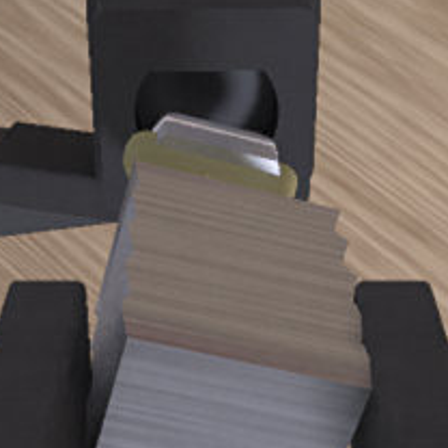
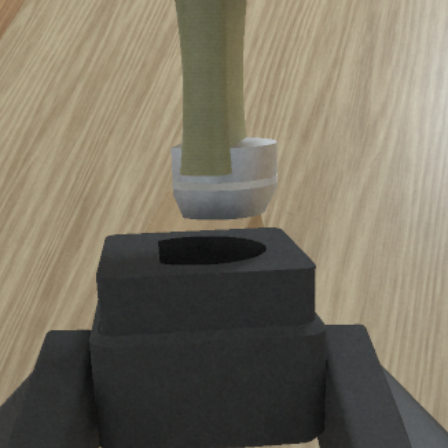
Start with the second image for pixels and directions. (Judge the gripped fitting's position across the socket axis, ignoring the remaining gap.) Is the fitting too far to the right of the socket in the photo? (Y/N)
Y

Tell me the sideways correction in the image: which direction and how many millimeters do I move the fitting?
Left, 2.6 mm

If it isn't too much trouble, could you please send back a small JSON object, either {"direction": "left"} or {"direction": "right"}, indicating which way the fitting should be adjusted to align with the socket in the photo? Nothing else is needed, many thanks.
{"direction": "left"}
